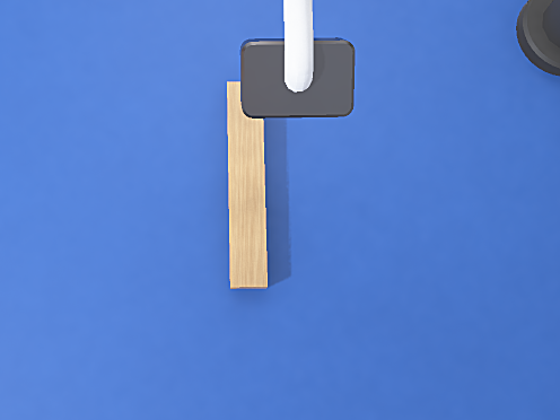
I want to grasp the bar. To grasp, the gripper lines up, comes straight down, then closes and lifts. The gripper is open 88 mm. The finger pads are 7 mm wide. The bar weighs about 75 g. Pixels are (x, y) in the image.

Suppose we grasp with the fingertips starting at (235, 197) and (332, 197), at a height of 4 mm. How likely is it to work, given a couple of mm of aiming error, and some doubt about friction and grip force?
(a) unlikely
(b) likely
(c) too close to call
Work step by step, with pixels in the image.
Way in: a finger hits the bar at (231, 197).
Answer: a
